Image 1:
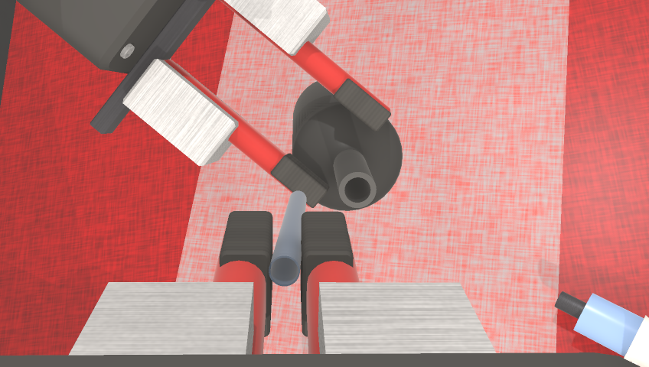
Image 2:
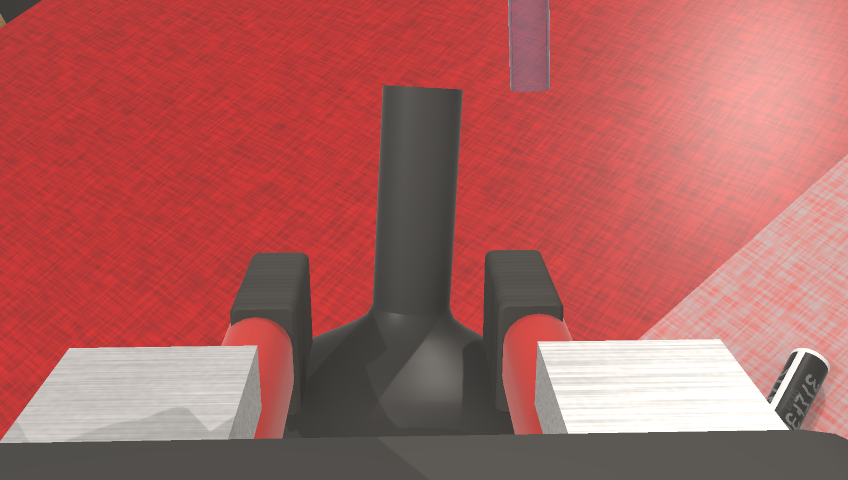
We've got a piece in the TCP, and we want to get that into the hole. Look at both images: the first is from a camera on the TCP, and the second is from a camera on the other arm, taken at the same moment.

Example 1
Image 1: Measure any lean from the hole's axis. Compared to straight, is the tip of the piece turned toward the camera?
No
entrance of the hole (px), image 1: [357, 190]
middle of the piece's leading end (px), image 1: [298, 199]
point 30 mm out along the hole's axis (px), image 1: [367, 222]
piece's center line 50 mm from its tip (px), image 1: [292, 226]
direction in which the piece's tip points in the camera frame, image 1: [-0.01, -0.09, 1.00]
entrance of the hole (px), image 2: [423, 87]
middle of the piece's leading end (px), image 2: [530, 88]
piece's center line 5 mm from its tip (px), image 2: [529, 48]
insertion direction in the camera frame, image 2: [-0.06, 0.99, 0.16]
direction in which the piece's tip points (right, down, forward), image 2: [0.05, 0.96, 0.29]
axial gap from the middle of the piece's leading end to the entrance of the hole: 0.6 mm
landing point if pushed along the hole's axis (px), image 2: [529, 93]
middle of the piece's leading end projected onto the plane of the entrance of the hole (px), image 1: [298, 198]

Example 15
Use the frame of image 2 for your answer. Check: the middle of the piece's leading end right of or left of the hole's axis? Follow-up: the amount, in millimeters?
right, 14.1 mm

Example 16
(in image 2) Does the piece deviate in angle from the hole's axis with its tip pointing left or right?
right

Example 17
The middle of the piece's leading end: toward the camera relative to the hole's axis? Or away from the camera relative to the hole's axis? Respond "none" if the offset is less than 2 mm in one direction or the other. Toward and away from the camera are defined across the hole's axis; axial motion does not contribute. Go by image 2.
toward

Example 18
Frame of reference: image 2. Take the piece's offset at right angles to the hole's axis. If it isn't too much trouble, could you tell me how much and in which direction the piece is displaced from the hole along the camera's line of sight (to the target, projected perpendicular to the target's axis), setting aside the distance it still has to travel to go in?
10.8 mm toward the camera
